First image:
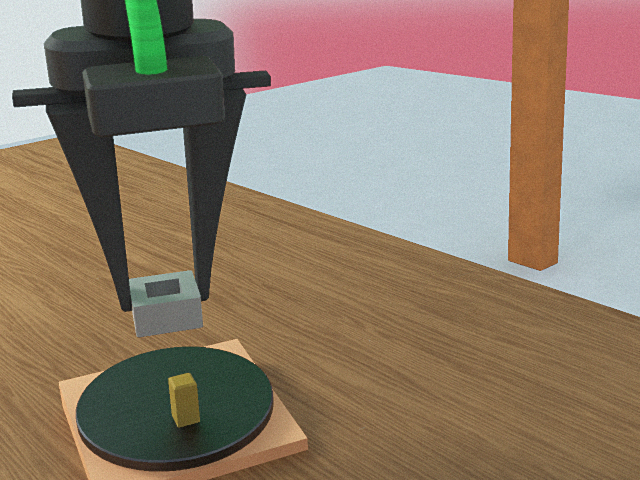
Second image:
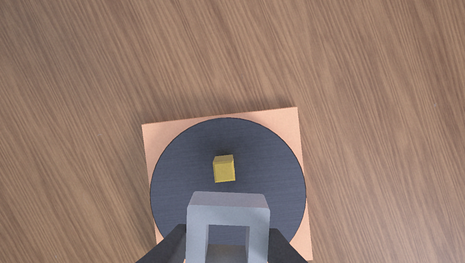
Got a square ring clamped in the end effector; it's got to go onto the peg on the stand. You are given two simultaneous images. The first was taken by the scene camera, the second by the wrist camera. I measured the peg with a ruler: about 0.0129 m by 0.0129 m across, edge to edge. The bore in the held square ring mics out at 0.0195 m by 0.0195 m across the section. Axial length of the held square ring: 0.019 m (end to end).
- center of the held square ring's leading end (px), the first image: [166, 317]
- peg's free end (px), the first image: [182, 379]
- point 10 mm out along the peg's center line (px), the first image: [180, 364]
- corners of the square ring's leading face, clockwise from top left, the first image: [131, 308], [194, 299], [203, 327], [136, 338]
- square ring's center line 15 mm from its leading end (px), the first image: [164, 294]
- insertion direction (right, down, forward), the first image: [0.01, 0.91, 0.42]
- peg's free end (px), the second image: [223, 171]
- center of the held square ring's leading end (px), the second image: [227, 226]
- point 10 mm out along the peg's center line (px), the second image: [223, 175]
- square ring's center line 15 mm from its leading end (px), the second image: [227, 241]
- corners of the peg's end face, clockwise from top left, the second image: [214, 164], [231, 162], [233, 179], [216, 181]
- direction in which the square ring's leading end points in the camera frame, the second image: [0.00, -0.08, 1.00]
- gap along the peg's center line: 27.8 mm
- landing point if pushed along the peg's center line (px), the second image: [228, 207]
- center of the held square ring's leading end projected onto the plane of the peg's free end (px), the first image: [170, 359]
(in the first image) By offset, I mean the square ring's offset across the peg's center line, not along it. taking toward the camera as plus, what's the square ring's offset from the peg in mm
-22.4 mm
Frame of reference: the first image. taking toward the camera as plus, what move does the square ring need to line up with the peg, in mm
+22.4 mm
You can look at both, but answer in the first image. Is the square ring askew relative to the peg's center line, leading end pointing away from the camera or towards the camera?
towards
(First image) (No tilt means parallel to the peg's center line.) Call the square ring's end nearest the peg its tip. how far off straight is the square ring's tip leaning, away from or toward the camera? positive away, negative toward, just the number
-2°
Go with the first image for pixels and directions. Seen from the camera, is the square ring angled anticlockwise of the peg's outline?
No
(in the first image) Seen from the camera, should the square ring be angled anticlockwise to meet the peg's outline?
Yes
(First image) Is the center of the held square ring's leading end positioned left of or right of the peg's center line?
left
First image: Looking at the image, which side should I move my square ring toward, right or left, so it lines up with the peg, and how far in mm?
Right, 5.2 mm
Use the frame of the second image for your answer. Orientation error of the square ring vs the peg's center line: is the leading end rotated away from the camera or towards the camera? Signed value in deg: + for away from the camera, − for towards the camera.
-2
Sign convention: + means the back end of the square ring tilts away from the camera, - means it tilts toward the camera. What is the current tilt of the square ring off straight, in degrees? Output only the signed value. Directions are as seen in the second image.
+2
